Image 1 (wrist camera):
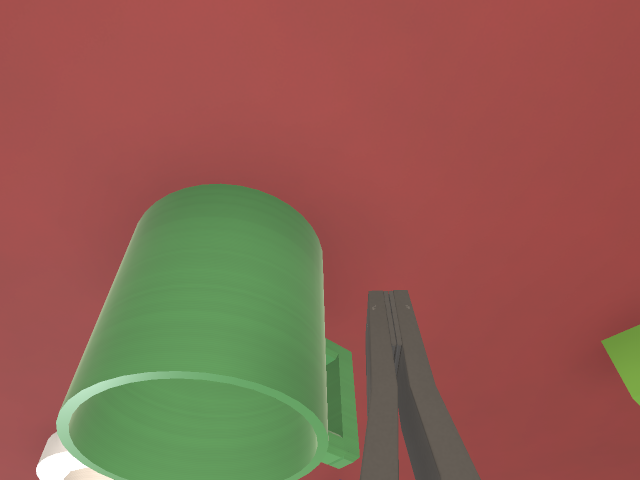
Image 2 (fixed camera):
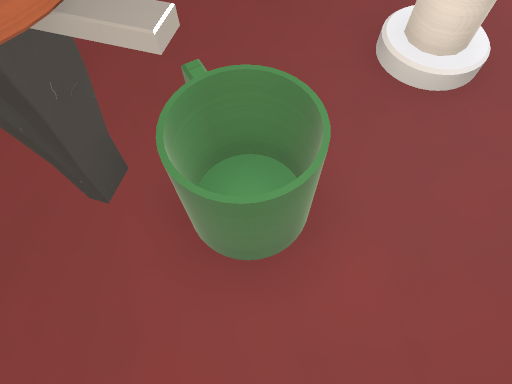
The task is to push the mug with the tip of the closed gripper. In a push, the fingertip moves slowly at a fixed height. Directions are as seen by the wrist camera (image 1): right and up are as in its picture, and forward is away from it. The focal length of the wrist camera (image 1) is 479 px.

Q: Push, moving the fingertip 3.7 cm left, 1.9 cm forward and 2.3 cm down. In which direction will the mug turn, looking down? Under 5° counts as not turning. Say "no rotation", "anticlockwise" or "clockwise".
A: no rotation

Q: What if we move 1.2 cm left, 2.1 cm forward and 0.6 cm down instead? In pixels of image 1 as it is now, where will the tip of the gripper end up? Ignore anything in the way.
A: (340, 322)

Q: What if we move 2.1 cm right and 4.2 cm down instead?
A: (456, 459)

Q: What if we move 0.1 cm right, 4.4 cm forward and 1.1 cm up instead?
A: (373, 268)

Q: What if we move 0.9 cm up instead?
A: (385, 284)
